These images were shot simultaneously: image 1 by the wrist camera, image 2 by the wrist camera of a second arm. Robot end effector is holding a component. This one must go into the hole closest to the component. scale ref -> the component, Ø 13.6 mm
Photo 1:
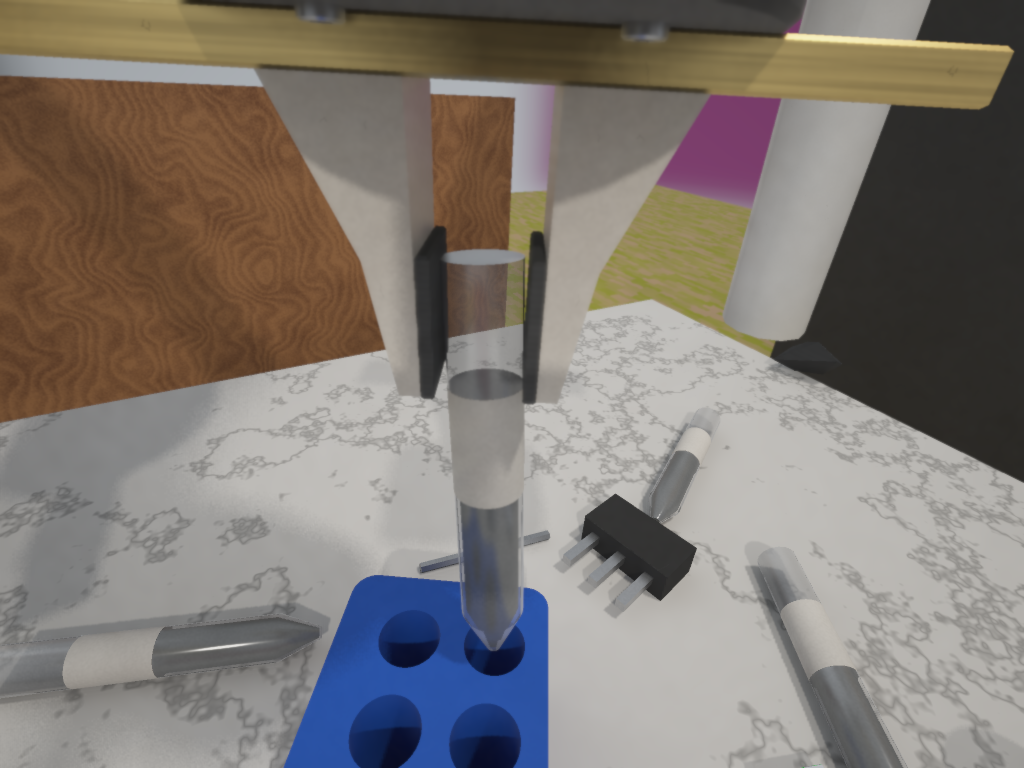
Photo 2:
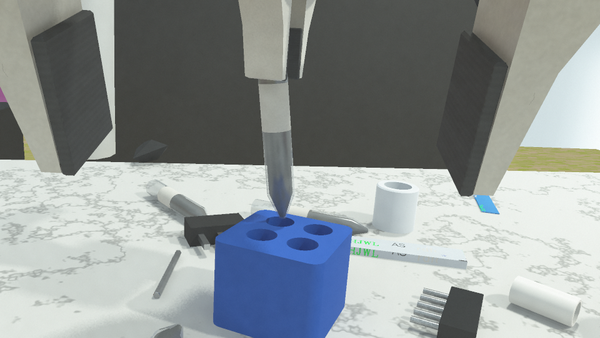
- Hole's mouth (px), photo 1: (494, 645)
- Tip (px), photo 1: (493, 644)
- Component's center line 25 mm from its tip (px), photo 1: (491, 561)
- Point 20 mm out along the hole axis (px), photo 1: (497, 590)
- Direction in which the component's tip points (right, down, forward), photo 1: [0.01, 0.91, 0.41]
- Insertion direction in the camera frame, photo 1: [-0.05, 0.86, 0.51]
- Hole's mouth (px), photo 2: (280, 221)
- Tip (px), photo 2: (282, 217)
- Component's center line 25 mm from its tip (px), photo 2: (279, 168)
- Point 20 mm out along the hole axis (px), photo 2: (282, 182)
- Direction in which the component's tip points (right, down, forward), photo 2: [0.06, 0.96, 0.26]
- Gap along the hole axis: 2 mm
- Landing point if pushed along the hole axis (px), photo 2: (282, 222)
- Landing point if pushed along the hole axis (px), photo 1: (493, 650)

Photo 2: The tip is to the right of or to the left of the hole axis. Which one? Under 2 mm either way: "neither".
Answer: neither

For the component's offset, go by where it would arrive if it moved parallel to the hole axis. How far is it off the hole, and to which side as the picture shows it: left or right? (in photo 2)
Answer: 1 mm to the right

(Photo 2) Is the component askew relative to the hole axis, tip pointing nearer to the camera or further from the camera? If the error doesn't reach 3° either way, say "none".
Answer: none

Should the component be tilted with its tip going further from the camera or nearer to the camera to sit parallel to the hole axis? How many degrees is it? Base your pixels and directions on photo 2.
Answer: 1° nearer

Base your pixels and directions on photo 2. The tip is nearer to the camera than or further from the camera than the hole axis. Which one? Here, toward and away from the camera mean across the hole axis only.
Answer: Nearer

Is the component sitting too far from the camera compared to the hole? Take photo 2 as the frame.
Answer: No
